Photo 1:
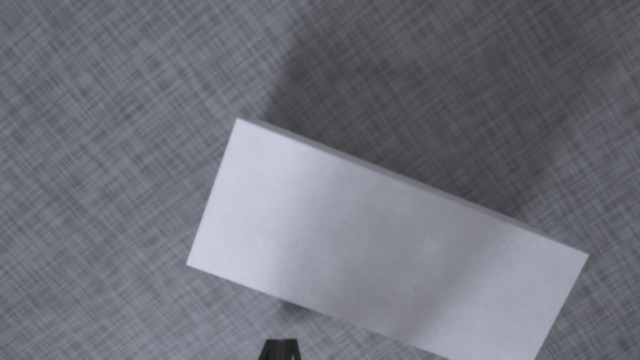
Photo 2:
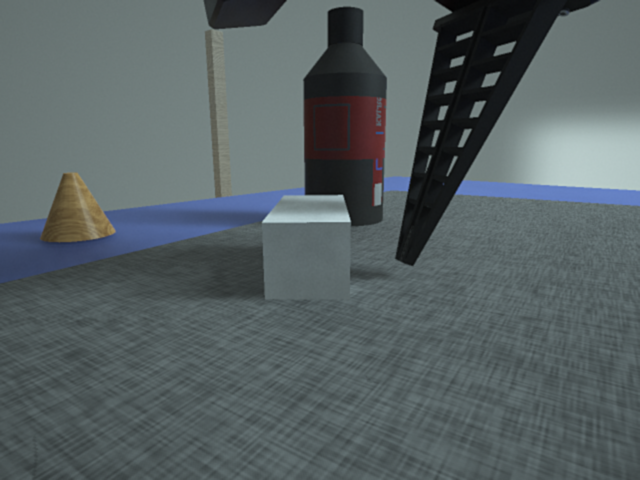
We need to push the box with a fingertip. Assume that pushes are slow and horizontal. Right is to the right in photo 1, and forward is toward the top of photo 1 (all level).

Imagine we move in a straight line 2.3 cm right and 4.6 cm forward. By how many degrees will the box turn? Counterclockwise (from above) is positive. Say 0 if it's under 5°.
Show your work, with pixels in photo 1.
The push goes from (282, 343) to (355, 203).
In photo 1, it goes mostly up.
The center of mass is at (376, 237). Projected to the push's height, it's at (371, 227).
The push's line passes left of the center of mass.
Pushing up, left of the center of mass, turns it clockwise.
Answer: -19

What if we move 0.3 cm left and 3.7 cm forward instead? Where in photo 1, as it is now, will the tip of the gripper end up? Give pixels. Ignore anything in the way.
(269, 233)
